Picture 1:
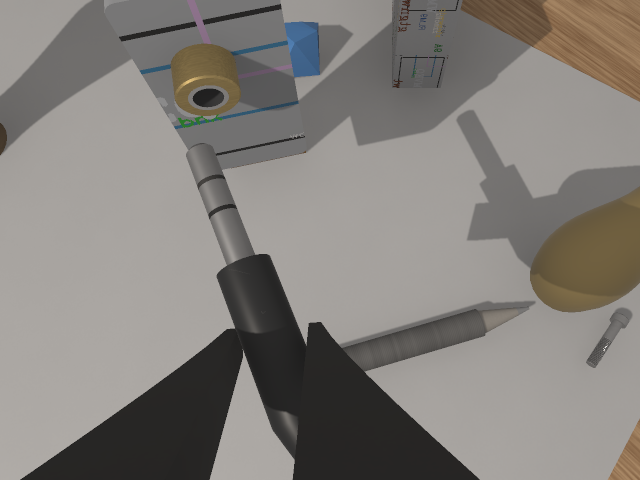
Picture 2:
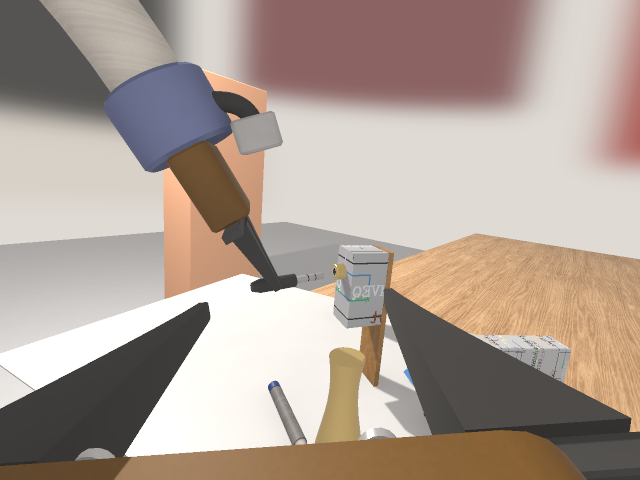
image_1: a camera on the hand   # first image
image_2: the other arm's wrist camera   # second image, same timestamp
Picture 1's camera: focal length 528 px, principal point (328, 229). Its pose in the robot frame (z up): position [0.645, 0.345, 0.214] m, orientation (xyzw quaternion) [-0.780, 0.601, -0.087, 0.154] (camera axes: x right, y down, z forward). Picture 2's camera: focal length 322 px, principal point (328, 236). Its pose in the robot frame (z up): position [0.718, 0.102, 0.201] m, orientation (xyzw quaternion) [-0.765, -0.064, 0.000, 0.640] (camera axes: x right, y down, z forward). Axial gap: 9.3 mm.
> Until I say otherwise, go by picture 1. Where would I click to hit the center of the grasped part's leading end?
(198, 148)
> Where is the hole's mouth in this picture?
(208, 98)
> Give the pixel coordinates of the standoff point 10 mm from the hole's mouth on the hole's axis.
(214, 136)
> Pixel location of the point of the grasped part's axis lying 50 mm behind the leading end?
(278, 356)
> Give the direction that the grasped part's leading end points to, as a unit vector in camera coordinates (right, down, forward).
[-0.39, -0.87, 0.29]
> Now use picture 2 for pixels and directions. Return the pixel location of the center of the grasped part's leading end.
(322, 275)
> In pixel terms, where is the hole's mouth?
(334, 271)
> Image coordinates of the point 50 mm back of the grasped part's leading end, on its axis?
(273, 283)
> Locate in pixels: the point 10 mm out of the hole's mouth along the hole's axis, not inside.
(324, 272)
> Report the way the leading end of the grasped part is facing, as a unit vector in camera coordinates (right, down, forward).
[0.84, -0.08, 0.53]
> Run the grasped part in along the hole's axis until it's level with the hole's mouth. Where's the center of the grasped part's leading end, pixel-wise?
(332, 275)
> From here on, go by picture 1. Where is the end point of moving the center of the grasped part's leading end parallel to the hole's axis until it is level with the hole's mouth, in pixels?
(193, 114)
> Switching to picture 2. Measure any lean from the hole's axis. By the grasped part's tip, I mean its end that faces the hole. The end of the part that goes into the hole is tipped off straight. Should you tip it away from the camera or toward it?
toward
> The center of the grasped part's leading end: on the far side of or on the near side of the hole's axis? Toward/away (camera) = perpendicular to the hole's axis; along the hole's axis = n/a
Far side
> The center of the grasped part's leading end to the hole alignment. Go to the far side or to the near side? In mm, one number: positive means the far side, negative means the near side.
-6.2
